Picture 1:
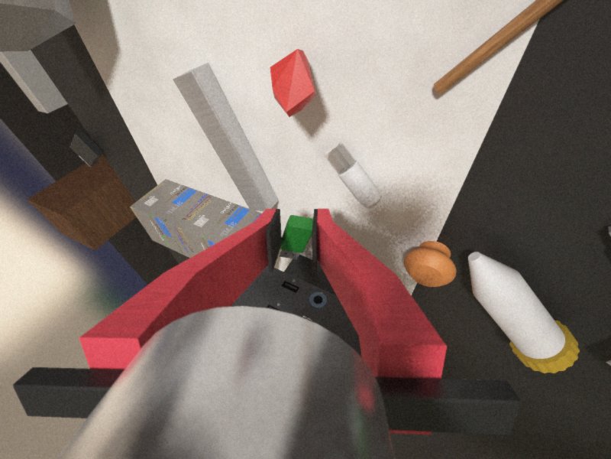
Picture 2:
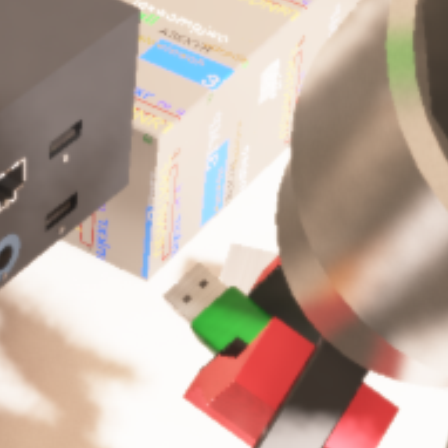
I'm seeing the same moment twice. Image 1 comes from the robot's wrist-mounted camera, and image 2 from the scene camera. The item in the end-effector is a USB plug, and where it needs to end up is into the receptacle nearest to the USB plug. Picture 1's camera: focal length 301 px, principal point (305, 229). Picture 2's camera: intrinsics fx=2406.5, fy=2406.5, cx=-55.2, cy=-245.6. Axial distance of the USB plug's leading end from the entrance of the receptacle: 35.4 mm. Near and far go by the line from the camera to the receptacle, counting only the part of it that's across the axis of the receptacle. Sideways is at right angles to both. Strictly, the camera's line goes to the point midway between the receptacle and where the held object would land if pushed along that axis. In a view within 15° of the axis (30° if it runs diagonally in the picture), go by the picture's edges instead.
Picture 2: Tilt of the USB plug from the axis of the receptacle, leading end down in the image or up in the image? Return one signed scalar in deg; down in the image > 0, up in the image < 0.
-11.7
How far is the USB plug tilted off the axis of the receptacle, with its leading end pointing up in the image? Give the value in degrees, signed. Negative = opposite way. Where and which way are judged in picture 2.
+11.7
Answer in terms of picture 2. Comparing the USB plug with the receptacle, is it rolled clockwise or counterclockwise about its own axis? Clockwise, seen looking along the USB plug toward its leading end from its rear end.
counterclockwise
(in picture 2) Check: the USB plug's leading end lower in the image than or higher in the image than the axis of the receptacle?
lower
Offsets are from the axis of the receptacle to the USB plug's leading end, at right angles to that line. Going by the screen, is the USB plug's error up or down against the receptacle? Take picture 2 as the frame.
The error is down on the screen.
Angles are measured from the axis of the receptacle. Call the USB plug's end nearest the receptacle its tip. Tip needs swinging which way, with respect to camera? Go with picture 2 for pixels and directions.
Toward the camera.
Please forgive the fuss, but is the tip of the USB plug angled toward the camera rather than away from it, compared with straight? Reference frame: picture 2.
No
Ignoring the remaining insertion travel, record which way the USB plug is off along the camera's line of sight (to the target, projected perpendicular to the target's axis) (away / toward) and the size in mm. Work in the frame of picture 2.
Away, 1.6 mm
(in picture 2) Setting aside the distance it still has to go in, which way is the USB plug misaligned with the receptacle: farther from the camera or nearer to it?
Farther
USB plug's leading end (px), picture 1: (288, 255)
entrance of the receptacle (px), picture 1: (290, 286)
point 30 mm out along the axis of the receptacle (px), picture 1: (287, 262)
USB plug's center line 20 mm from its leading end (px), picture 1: (294, 240)
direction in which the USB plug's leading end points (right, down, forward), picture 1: [-0.23, 0.51, 0.83]
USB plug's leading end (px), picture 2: (183, 283)
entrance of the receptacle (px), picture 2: (61, 211)
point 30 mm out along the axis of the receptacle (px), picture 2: (164, 265)
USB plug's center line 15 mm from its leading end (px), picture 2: (223, 319)
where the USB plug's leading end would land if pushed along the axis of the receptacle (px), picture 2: (61, 219)
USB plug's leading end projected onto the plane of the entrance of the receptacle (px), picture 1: (291, 284)
